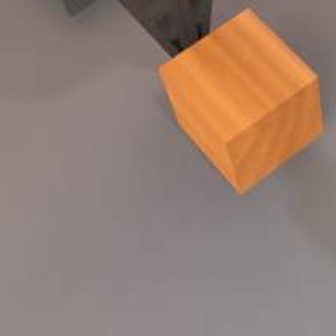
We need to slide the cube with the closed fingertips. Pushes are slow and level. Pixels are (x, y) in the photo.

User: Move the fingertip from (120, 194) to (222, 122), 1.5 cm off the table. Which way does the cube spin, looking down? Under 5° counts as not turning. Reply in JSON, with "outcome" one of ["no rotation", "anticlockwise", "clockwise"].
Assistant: {"outcome": "no rotation"}
